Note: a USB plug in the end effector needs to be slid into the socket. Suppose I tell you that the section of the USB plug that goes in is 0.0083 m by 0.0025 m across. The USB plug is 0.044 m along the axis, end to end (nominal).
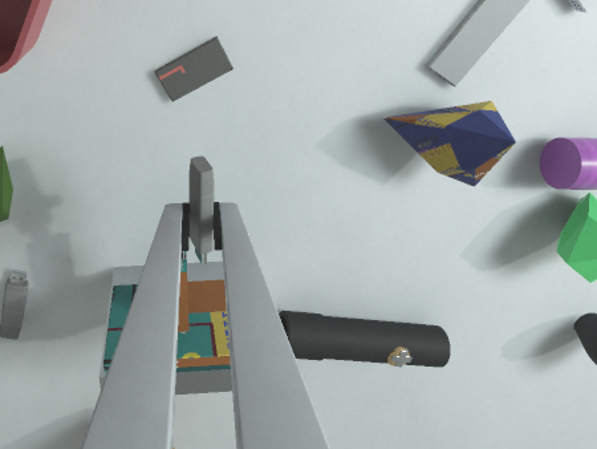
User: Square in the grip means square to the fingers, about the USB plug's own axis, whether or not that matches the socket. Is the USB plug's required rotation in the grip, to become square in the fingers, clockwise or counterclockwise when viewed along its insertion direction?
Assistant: Clockwise

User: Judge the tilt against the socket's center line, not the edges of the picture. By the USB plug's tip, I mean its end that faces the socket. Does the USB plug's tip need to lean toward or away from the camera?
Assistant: It needs to lean toward the camera.

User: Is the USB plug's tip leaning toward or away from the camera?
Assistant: It's leaning away from the camera.

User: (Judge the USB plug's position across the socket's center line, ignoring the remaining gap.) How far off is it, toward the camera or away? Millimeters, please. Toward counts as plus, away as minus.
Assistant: +8 mm

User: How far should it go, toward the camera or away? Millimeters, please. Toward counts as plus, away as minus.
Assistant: -8 mm

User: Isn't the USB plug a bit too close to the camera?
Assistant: Yes

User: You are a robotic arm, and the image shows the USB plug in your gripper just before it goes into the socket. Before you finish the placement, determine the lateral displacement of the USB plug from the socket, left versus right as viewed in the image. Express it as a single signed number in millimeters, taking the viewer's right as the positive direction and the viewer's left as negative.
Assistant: +9 mm

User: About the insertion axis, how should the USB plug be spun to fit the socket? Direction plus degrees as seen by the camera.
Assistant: CW 18°

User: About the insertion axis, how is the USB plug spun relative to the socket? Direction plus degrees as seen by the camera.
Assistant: CCW 18°
